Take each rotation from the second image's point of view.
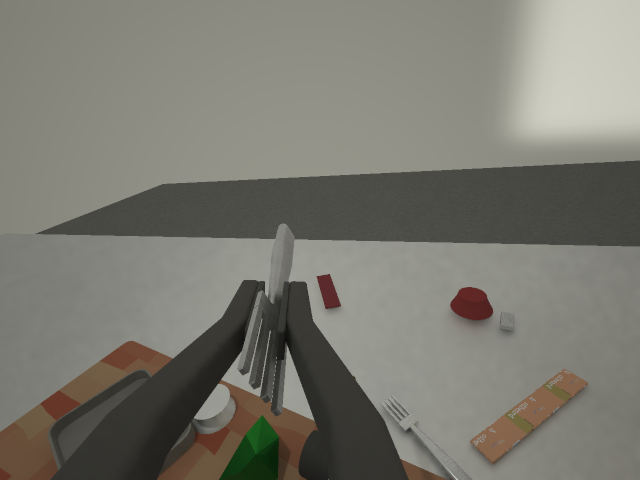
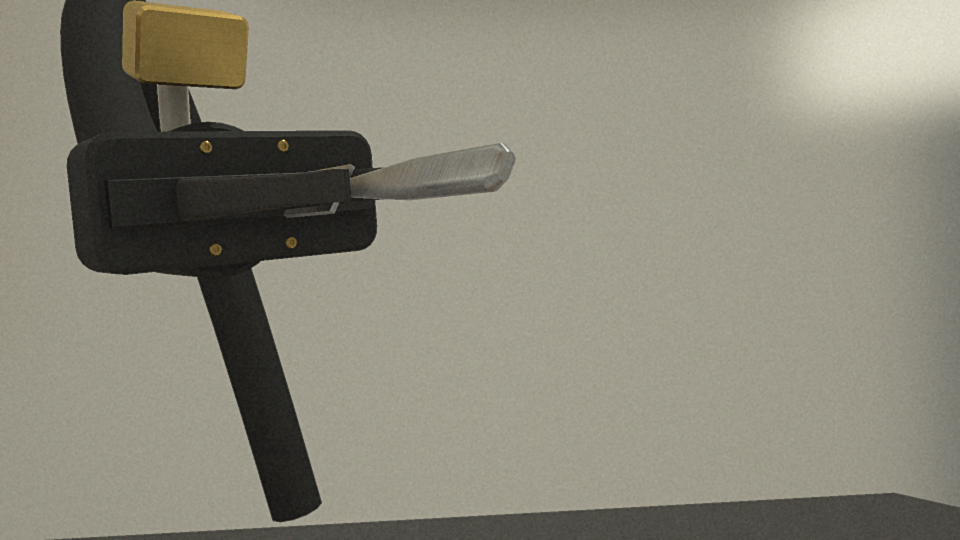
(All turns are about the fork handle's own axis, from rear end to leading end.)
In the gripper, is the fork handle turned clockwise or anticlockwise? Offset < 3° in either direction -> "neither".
Clockwise
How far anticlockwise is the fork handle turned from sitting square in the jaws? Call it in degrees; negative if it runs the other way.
-31.6
